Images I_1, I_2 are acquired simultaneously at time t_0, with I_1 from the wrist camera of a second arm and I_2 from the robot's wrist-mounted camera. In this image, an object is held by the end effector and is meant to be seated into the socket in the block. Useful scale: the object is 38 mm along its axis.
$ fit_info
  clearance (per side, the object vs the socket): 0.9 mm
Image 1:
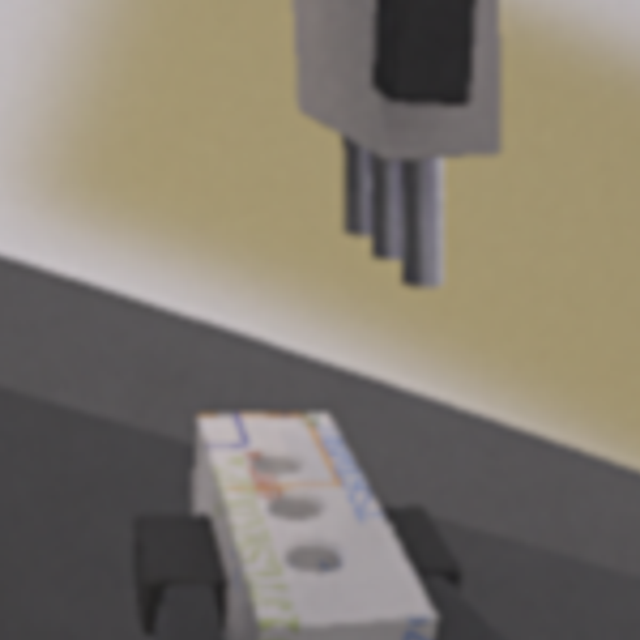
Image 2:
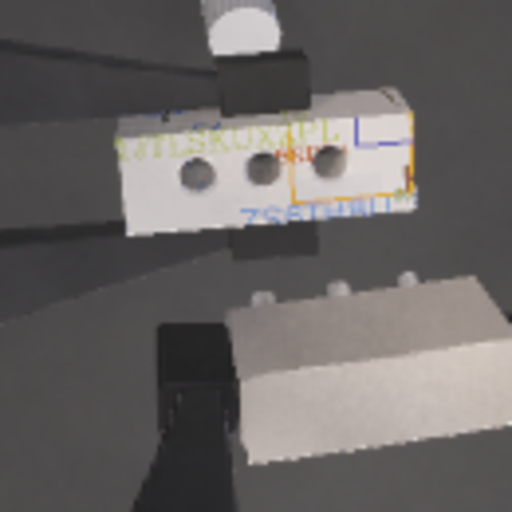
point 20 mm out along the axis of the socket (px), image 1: (305,347)
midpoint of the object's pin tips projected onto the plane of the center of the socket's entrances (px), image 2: (316,227)
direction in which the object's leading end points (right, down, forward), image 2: [0.00, -0.26, 0.97]
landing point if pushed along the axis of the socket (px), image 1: (370,469)
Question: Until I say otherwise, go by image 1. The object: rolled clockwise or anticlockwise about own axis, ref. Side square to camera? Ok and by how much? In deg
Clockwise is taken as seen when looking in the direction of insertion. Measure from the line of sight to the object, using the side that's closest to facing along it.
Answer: anticlockwise, 18 degrees
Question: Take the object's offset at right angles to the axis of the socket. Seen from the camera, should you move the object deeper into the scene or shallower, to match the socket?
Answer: Shallower
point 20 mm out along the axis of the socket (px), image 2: (274,211)
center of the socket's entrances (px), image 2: (264,170)
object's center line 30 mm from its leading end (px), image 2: (372,377)
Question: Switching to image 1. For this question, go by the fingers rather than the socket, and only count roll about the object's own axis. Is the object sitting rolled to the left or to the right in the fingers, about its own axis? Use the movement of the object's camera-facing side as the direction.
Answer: right
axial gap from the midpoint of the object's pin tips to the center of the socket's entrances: 28.4 mm
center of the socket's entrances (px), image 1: (293,504)
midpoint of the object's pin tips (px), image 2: (337,294)
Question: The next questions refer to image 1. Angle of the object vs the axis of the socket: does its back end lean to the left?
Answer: yes
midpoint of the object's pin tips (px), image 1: (390,255)
